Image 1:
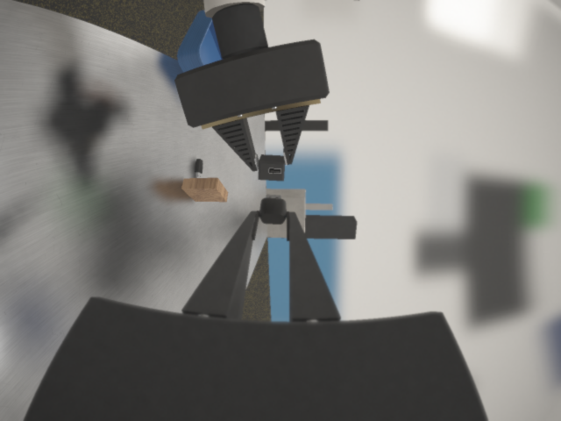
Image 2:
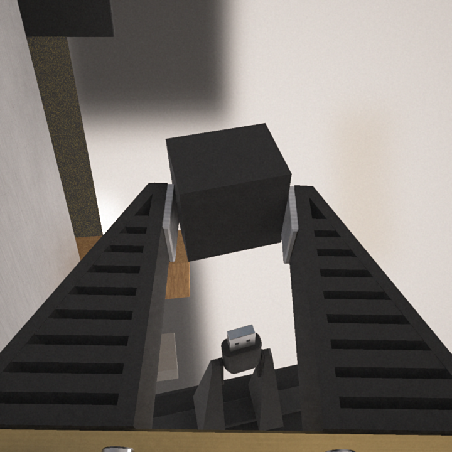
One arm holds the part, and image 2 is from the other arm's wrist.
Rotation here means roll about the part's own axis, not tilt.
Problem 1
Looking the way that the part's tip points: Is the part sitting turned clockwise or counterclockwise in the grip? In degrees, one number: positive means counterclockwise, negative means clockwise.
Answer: -4
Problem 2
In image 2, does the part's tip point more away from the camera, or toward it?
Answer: Toward
